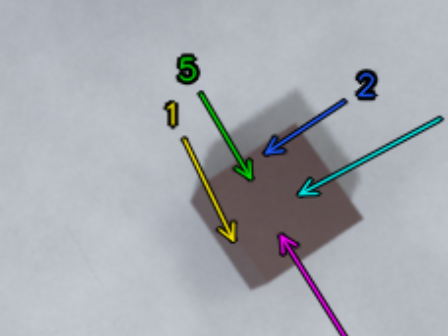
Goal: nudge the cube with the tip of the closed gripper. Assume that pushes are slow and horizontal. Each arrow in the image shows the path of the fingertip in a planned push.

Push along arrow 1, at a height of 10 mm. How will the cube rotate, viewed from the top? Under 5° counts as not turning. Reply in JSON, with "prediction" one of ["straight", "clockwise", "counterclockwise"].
{"prediction": "counterclockwise"}

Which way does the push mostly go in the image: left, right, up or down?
down

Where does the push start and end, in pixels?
From (184, 139) to (233, 240)
